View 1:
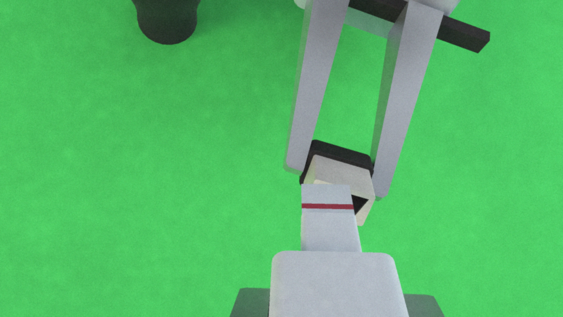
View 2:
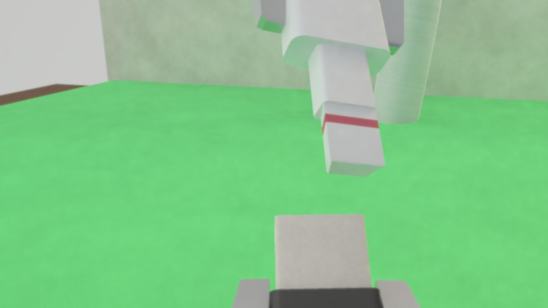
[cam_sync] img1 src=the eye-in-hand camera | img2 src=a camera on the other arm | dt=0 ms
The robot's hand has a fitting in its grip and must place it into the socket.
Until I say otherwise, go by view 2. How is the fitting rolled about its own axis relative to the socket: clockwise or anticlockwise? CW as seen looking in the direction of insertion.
anticlockwise
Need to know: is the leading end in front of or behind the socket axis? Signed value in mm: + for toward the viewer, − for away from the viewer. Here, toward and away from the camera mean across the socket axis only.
+6.5
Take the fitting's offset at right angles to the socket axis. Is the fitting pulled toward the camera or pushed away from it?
pulled
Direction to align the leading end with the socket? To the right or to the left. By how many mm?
left, 9.0 mm
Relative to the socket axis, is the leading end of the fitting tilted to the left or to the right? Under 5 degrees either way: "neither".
neither
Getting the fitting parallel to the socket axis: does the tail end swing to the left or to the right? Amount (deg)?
right, 2 degrees
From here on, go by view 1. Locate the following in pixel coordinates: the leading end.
[324, 193]
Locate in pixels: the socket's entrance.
[339, 203]
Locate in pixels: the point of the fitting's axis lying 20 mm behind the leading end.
[328, 237]
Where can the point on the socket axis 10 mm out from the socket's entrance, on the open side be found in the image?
[341, 221]
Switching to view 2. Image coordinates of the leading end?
[352, 169]
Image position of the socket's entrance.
[317, 223]
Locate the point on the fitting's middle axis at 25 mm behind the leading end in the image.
[340, 81]
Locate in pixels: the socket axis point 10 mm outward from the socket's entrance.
[314, 184]
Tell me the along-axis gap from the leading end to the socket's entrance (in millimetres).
10.0 mm
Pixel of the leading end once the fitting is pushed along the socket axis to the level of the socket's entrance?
[356, 210]
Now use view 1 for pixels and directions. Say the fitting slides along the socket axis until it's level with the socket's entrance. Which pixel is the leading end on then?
[323, 175]
